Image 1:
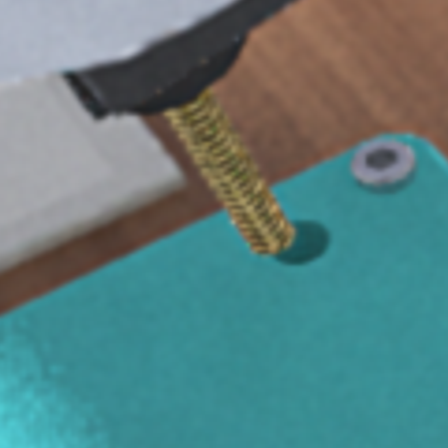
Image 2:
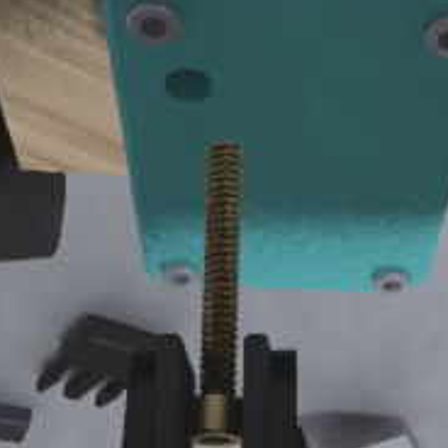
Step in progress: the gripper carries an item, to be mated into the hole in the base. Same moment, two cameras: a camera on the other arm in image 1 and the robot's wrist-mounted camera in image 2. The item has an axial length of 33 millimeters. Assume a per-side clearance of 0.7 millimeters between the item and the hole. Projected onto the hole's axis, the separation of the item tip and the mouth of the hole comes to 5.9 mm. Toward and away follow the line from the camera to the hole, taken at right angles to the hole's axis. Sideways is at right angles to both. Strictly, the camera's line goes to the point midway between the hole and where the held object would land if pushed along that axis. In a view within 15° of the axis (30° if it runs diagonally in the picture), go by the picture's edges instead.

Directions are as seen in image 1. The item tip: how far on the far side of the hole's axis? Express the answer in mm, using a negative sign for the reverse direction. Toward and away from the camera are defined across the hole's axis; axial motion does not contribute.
-4.8
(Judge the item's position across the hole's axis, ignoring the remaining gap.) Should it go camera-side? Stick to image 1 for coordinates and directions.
No.
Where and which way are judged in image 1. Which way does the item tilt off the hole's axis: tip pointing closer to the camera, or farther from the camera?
farther
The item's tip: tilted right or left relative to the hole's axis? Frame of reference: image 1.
right
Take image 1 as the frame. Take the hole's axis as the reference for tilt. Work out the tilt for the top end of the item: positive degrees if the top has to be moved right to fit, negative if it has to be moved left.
+8°
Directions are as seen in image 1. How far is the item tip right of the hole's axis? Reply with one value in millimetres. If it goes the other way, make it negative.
-2.1
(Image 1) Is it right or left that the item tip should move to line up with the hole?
right
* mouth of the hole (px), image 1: (299,242)
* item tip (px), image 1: (271,238)
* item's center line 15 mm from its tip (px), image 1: (198,118)
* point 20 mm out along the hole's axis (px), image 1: (237,66)
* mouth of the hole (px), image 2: (188,85)
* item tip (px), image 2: (225,148)
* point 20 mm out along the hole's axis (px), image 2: (177,237)
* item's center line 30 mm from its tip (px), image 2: (217,408)
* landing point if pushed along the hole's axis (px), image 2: (227,106)
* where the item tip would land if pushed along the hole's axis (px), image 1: (289,286)
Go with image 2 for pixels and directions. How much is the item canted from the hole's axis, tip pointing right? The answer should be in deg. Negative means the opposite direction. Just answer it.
-1
